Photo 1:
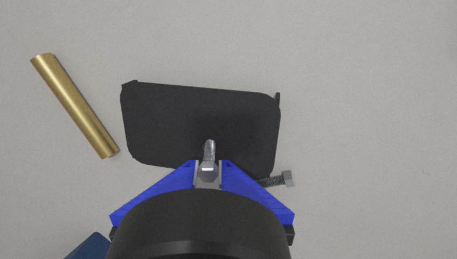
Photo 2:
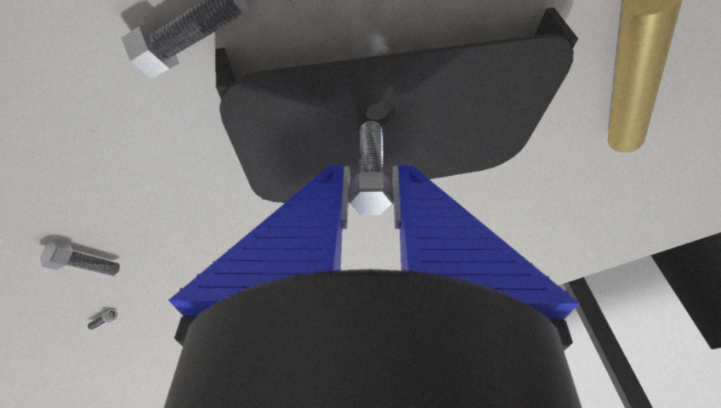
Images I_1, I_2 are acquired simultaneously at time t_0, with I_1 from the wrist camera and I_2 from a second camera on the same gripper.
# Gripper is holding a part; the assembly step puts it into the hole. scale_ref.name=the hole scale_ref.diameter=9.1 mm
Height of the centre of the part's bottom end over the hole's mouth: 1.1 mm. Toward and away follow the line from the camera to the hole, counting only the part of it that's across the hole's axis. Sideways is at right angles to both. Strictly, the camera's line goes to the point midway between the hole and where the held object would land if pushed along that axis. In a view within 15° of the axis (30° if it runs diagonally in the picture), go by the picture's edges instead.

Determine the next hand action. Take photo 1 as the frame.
Tilt the part's tail end 15.2 degrees to the left and 2.3 degrees nearer to the camera, pivoting on its tip. Move the part 6.6 mm further from the camera. Then slide it straight in.
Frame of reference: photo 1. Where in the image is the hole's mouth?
(206, 149)
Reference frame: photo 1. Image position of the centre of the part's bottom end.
(210, 143)
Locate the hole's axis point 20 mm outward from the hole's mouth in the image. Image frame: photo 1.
(199, 162)
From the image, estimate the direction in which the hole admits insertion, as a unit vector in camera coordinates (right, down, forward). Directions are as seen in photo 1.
[0.20, -0.41, 0.89]
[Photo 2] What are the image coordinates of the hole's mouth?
(379, 114)
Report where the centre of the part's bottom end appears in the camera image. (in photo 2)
(371, 129)
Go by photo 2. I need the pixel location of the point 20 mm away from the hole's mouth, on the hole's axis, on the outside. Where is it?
(392, 158)
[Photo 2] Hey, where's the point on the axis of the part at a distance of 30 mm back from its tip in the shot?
(370, 190)
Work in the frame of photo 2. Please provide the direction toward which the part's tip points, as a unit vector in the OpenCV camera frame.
[0.02, -0.77, 0.63]
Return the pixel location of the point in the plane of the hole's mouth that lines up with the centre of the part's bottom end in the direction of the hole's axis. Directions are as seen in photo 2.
(370, 127)
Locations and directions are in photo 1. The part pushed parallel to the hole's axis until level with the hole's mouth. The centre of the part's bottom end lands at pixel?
(210, 142)
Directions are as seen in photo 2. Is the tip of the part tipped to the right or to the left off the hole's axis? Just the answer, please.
right
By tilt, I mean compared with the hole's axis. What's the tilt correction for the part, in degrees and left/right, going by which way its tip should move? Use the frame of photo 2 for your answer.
10.1° left
